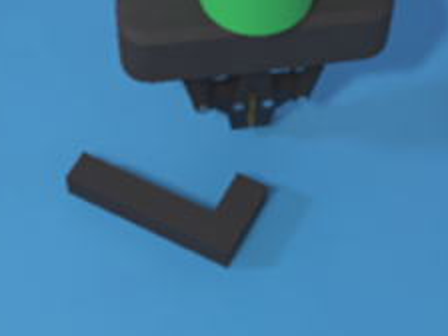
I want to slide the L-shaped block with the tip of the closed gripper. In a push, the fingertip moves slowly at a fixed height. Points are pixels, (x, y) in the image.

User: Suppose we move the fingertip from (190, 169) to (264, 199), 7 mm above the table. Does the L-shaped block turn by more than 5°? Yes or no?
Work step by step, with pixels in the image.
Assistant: In the image, it goes mostly right.
The center of mass is at (173, 208).
The push's line passes above the center of mass.
Pushing right, above the center of mass, turns it clockwise.
Answer: Yes
